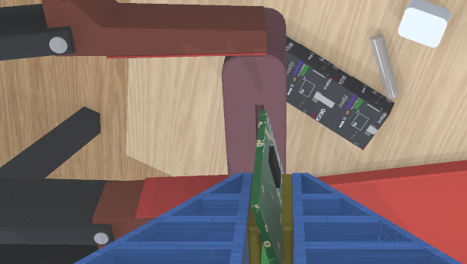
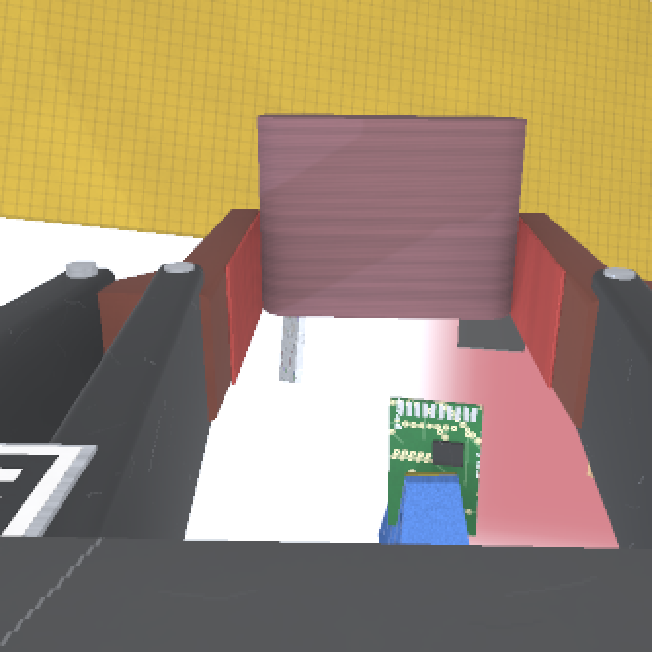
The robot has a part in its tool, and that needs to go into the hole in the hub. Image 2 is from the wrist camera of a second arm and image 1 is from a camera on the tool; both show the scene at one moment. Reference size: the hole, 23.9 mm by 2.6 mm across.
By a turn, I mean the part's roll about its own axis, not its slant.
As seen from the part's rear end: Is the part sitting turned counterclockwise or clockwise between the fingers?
counterclockwise

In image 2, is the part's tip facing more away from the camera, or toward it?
toward

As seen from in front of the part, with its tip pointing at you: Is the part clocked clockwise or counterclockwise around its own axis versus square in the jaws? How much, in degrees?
clockwise, 13°

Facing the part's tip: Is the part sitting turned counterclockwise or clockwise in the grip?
clockwise

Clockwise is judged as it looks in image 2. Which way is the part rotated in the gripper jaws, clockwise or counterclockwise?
clockwise
